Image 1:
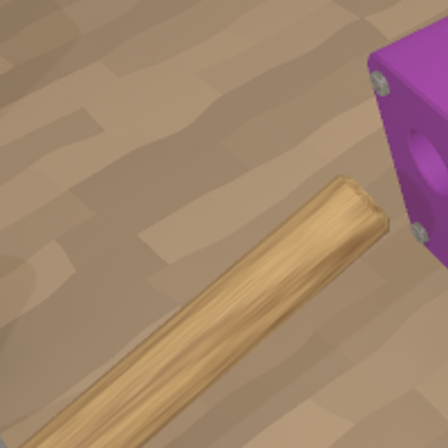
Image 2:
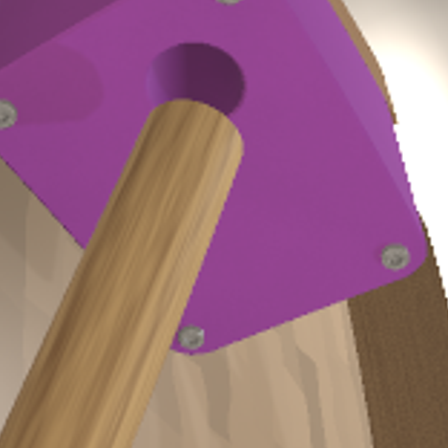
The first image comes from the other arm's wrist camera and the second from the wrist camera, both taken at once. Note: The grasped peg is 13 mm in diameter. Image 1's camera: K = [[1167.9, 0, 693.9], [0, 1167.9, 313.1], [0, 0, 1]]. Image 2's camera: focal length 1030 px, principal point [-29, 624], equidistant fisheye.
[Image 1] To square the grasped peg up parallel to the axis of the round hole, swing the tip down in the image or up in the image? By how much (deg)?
down, 12°
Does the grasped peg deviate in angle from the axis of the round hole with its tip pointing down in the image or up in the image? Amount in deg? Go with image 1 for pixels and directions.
up, 12°
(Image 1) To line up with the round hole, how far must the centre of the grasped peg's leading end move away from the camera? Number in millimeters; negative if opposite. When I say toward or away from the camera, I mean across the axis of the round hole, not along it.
0.0
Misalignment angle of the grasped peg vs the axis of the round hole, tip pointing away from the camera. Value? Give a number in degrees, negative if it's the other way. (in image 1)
-13
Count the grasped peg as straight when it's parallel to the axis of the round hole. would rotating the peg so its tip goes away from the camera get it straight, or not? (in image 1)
yes
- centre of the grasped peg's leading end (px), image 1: [370, 197]
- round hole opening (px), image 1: [429, 164]
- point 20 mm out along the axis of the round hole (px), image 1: [331, 218]
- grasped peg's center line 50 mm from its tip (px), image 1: [141, 395]
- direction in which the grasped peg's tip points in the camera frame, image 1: [0.72, -0.68, 0.16]
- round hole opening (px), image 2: [195, 86]
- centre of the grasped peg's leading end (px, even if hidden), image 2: [196, 132]
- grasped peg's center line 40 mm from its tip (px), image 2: [97, 366]
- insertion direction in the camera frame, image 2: [0.15, -0.86, 0.50]
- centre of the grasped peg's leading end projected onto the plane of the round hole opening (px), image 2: [195, 86]
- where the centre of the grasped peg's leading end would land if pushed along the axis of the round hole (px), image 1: [429, 164]
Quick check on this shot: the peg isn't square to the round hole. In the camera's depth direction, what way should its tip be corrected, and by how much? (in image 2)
Away from the camera, 9°
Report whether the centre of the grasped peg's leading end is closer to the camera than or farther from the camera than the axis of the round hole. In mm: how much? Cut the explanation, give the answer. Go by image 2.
0.0 mm
